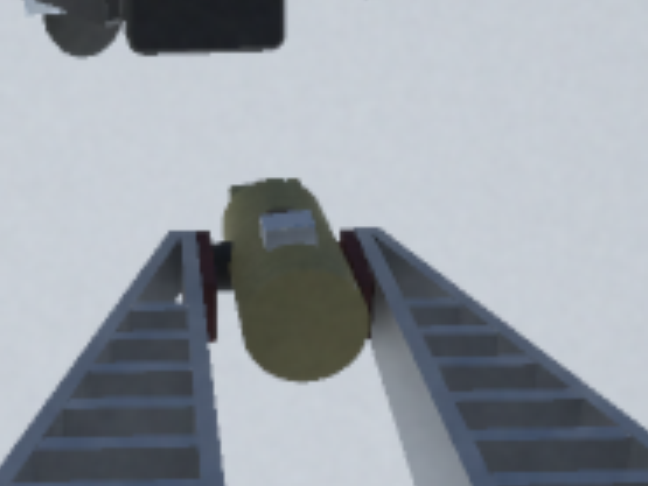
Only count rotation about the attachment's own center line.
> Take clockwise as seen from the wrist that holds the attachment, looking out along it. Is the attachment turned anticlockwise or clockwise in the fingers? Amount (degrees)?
anticlockwise, 6°

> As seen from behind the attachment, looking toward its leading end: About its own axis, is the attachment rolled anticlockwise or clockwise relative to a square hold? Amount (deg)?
anticlockwise, 6°
